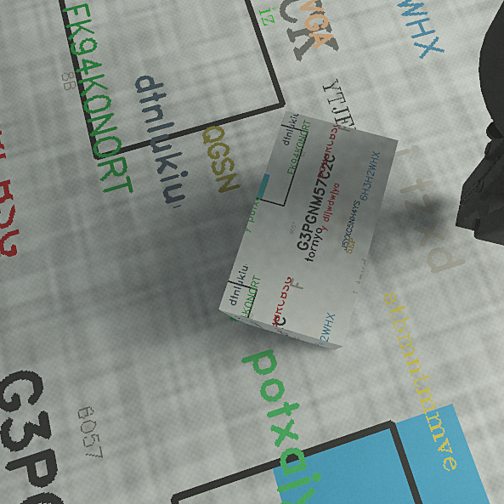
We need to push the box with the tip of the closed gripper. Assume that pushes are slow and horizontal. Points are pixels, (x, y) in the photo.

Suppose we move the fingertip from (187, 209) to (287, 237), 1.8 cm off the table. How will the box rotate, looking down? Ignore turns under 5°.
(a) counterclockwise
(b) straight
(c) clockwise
b
